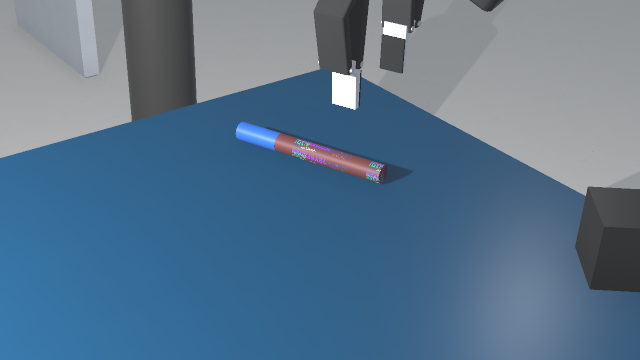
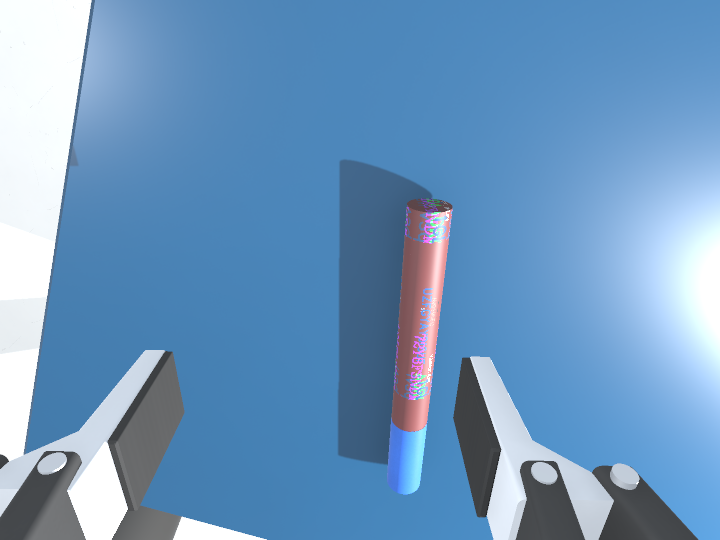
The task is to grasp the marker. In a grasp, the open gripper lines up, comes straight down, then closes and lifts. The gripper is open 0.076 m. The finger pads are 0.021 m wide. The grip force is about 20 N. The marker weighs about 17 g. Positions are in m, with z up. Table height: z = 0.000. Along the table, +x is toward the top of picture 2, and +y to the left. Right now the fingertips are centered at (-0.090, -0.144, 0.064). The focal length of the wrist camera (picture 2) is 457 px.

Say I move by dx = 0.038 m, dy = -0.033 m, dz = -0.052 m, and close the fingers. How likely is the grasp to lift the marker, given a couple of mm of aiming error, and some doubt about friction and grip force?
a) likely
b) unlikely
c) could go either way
c
